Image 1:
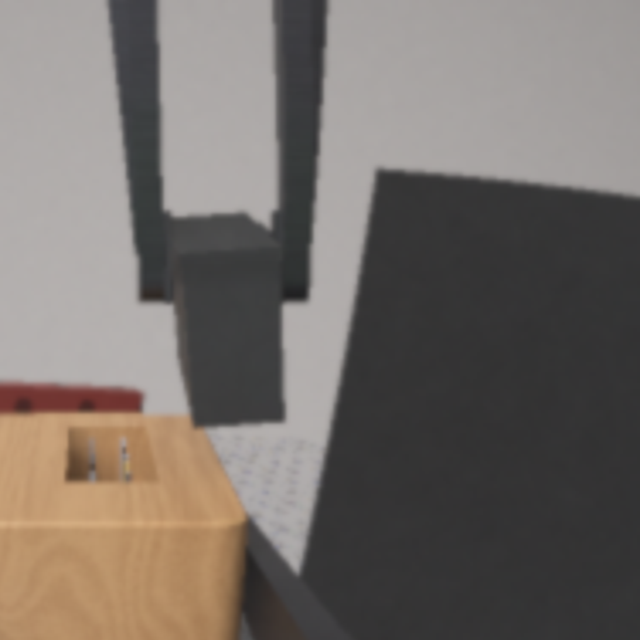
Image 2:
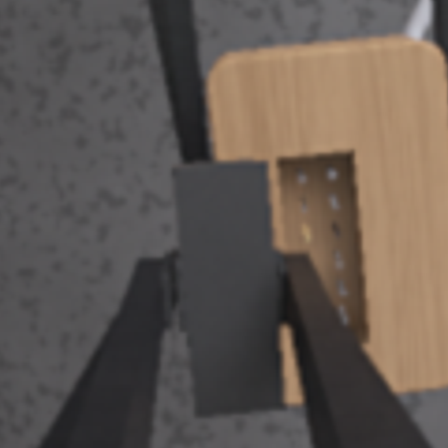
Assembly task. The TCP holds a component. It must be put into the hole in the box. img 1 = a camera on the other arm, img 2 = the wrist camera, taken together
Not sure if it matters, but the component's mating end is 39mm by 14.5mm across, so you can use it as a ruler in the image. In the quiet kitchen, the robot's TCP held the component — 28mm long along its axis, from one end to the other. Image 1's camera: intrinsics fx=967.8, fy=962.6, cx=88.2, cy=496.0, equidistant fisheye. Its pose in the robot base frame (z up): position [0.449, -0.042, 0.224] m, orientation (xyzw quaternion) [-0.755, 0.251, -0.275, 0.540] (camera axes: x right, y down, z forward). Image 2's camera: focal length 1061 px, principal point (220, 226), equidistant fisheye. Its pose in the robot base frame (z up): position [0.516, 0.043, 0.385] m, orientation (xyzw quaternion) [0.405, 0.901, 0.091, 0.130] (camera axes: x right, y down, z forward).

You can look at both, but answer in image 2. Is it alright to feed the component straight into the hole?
No. Swing the component's back end 5° to the left and 7° toward the bottom of the picture, pivoting on its leading end. Shift the component 20.3 mm to the right. Then slide it straight in.

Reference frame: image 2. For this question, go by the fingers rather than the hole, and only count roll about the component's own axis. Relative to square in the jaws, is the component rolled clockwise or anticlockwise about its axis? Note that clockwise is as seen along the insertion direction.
anticlockwise
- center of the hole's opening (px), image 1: (109, 450)
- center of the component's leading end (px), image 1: (226, 388)
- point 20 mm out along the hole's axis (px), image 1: (110, 339)
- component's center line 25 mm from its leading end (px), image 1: (217, 246)
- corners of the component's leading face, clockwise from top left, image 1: (177, 360), (252, 355), (285, 423), (192, 430)
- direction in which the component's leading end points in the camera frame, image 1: [0.10, 0.91, 0.40]
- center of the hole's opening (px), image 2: (324, 253)
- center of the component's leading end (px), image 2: (219, 267)
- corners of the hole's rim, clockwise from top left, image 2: (276, 158), (354, 149), (370, 344), (295, 352)
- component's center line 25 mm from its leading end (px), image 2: (229, 289)
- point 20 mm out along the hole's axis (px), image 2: (333, 281)
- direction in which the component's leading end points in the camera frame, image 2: [-0.07, -0.10, 0.99]
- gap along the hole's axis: 12.0 mm
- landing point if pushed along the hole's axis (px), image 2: (221, 250)
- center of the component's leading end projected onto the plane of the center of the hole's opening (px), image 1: (223, 455)
